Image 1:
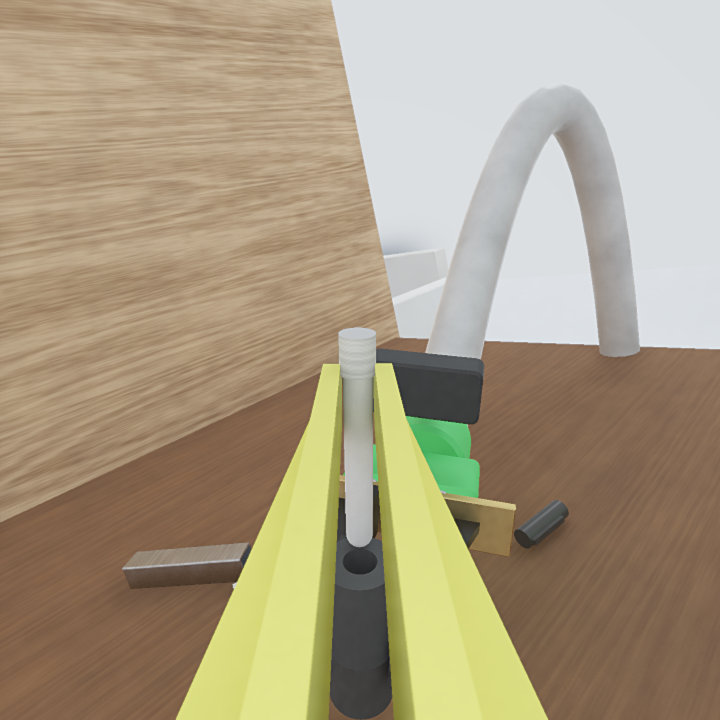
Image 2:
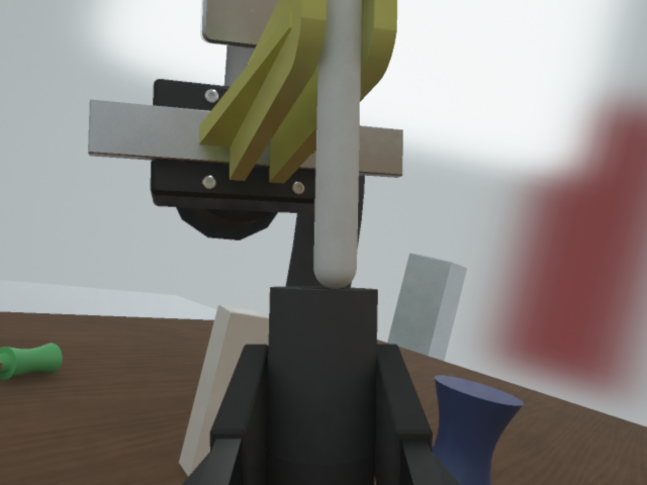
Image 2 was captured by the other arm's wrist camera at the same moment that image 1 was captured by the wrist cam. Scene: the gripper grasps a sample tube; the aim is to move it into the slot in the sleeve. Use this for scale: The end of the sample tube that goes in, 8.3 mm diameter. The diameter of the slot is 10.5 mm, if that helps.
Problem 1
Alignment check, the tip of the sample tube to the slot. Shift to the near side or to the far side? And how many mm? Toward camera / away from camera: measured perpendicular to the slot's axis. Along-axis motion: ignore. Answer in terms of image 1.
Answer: 7.4 mm to the near side

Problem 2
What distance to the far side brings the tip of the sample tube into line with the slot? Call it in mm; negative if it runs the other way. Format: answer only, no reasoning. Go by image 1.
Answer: -7.4
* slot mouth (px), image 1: (360, 561)
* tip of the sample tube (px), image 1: (359, 543)
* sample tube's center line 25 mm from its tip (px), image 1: (358, 475)
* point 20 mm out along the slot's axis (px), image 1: (359, 506)
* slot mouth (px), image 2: (323, 288)
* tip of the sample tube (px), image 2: (334, 288)
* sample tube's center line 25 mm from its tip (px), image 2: (337, 158)
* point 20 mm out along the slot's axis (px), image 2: (325, 190)
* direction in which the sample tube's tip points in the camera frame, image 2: [-0.02, 1.00, -0.03]
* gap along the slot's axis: 0.2 mm
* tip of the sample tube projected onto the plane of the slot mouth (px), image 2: (334, 289)
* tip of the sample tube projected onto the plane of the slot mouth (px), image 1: (359, 543)

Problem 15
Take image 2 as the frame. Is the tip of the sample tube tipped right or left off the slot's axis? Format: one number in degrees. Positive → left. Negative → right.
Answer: 0.0
